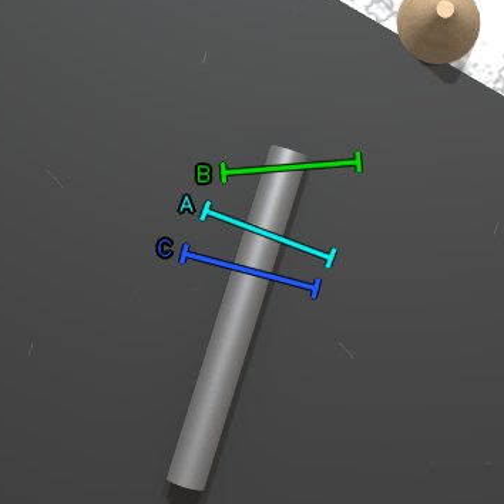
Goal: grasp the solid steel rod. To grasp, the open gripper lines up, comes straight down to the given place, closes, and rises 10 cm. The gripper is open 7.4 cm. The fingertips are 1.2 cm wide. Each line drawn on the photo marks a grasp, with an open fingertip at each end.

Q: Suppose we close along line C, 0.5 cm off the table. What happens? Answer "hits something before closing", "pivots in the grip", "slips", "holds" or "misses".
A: holds
